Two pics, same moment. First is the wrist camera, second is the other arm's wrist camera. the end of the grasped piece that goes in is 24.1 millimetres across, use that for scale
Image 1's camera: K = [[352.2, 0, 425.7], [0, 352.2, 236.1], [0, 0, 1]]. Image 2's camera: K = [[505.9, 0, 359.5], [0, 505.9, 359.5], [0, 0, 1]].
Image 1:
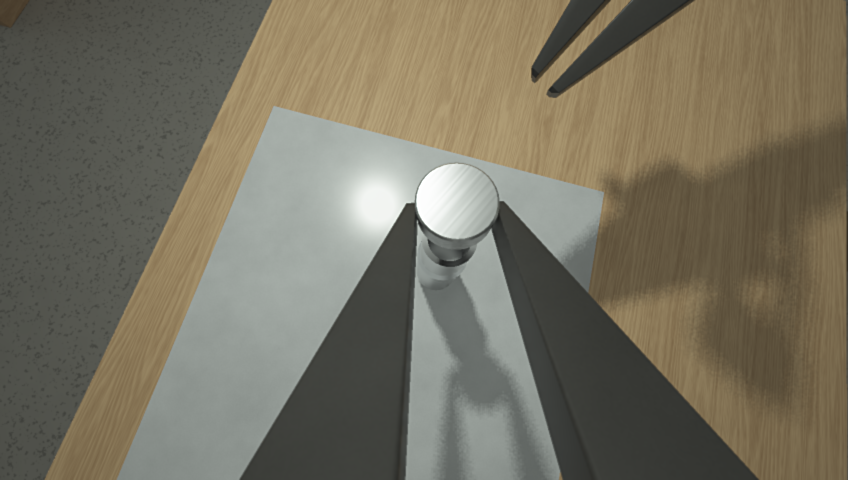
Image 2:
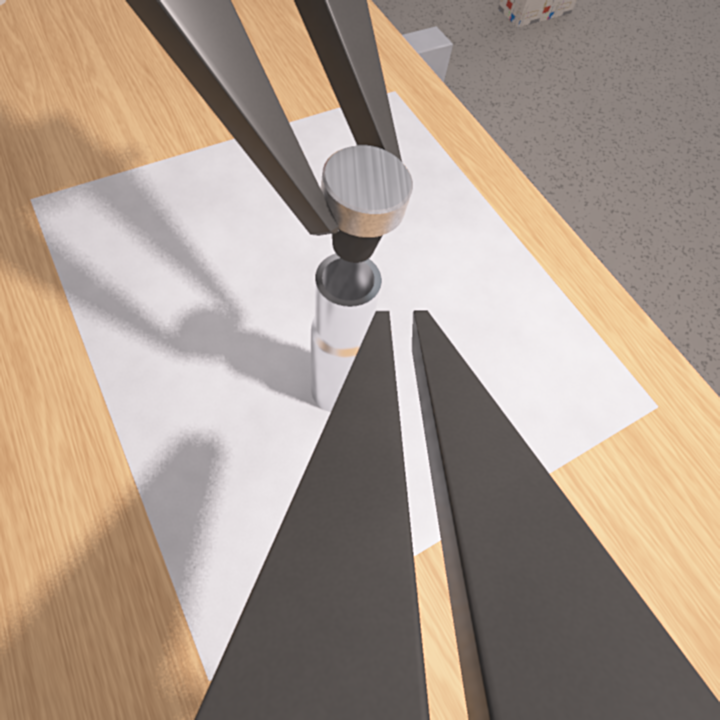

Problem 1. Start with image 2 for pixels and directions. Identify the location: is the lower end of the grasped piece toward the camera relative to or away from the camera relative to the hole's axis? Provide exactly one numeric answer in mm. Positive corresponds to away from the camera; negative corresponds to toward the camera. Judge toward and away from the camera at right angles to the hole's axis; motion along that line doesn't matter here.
+0.8

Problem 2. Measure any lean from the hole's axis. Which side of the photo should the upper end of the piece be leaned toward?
The left.

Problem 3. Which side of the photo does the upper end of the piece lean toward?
The right.
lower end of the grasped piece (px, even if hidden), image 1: (452, 229)
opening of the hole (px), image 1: (449, 239)
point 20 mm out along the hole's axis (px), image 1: (453, 230)
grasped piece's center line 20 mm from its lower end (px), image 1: (454, 215)
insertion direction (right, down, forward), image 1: [-0.03, 0.23, 0.97]
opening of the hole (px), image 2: (348, 278)
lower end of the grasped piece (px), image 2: (353, 245)
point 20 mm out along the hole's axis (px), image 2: (351, 251)
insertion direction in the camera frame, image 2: [-0.08, 0.45, 0.89]
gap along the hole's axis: 23.1 mm
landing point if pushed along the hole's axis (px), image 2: (349, 277)
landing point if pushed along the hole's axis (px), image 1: (447, 239)

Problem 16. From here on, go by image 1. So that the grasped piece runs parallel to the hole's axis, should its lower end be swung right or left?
left

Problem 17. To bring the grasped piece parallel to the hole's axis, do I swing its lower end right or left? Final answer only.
left
